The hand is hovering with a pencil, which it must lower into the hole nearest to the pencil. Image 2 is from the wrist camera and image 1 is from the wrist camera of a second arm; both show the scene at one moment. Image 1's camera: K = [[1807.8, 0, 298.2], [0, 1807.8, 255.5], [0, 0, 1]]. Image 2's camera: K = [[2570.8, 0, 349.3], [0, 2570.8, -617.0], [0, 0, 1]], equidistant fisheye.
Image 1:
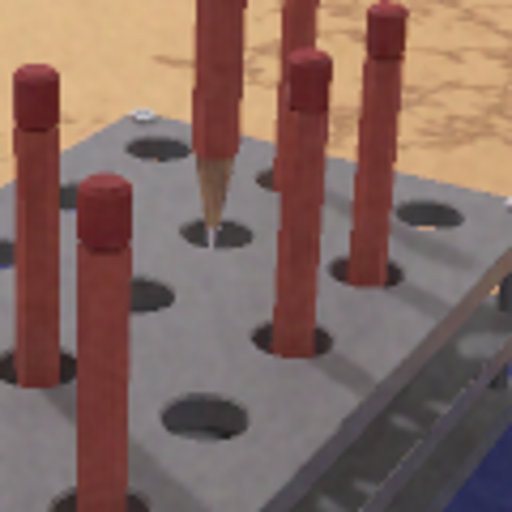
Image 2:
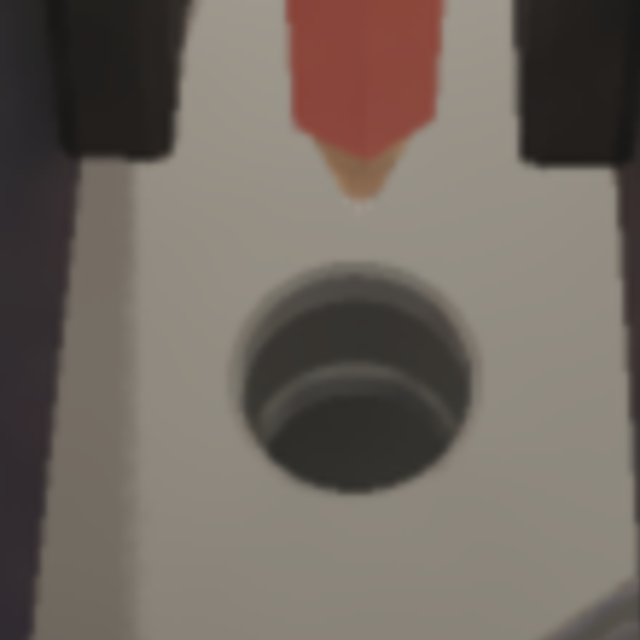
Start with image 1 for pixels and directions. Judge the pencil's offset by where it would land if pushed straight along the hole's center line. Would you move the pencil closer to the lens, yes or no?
Yes
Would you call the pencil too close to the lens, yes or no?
No
